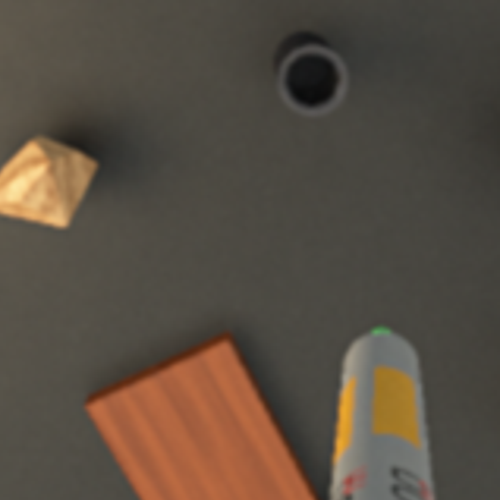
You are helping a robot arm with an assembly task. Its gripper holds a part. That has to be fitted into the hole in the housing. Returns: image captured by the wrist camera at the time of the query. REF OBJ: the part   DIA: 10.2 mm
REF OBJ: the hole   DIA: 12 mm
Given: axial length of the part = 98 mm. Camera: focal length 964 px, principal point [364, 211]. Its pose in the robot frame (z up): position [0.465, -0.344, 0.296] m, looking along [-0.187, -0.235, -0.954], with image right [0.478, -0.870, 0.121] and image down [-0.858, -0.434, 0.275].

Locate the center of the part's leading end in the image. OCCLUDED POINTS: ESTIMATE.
[381, 329]
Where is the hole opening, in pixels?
[313, 81]
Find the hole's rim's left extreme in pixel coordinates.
[287, 81]
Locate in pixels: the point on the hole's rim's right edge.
[339, 80]
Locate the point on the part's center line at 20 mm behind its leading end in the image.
[381, 377]
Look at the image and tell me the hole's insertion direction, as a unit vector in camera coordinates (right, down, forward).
[-0.12, -0.28, 0.95]
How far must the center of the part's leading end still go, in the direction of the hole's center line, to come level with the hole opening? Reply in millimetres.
Can't tell exactly when looking along the axis: probably 70 to 93 mm. A side view would help.
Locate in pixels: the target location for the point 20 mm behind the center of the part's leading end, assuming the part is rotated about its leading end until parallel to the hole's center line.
[401, 388]
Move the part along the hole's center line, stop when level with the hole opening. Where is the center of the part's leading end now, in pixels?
[331, 188]
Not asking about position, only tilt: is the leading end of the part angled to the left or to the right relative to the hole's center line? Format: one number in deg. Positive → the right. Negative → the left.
+8
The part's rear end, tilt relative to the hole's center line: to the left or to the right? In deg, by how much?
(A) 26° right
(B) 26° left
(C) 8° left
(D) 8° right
C
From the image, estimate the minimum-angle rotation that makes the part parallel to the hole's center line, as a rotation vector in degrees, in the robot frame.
[9, 0, 0]
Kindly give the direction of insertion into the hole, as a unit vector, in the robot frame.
[0.00, 0.00, -1.00]
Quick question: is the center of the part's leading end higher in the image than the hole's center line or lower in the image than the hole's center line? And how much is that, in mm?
25.6 mm lower
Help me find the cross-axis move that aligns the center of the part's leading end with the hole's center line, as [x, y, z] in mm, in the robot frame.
[20.5, 15.9, 0.0]
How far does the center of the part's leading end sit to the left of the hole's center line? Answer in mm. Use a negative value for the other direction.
-4.0
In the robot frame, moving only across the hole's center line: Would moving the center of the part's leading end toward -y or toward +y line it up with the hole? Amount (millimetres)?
15.9 mm +y
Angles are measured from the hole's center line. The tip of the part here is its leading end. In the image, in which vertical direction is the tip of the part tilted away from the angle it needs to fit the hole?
Down
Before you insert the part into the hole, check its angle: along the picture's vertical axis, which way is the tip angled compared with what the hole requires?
Down
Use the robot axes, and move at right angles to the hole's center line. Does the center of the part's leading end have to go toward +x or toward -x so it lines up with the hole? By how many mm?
20.5 mm +x
